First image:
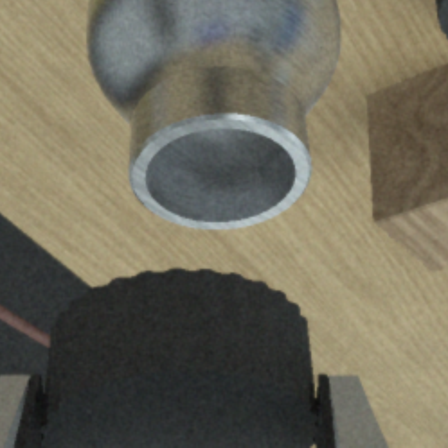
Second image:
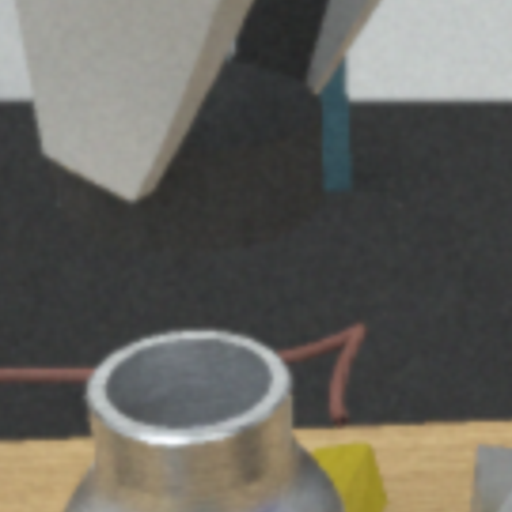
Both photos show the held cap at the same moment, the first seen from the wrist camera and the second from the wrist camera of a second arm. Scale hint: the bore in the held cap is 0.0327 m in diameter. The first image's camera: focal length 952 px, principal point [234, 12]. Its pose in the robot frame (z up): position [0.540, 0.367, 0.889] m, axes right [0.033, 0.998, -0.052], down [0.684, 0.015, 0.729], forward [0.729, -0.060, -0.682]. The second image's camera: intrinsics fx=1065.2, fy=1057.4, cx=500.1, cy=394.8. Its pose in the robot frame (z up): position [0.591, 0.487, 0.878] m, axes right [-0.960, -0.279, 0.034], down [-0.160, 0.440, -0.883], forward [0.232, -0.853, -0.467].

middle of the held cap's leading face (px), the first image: [180, 339]
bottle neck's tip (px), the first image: [220, 177]
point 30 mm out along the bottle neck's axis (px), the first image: [228, 339]
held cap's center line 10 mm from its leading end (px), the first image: [180, 405]
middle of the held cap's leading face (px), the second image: [194, 195]
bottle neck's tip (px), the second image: [190, 380]
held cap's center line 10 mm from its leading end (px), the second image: [188, 131]
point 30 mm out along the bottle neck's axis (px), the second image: [172, 209]
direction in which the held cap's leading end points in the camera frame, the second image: [-0.08, 0.82, 0.57]
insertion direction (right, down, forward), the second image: [-0.08, 0.82, 0.57]
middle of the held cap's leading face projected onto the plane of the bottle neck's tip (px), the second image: [208, 357]
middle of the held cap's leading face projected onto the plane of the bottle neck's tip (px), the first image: [179, 182]

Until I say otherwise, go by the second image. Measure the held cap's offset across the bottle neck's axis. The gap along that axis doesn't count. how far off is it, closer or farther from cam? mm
farther, 6 mm

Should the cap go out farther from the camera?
No
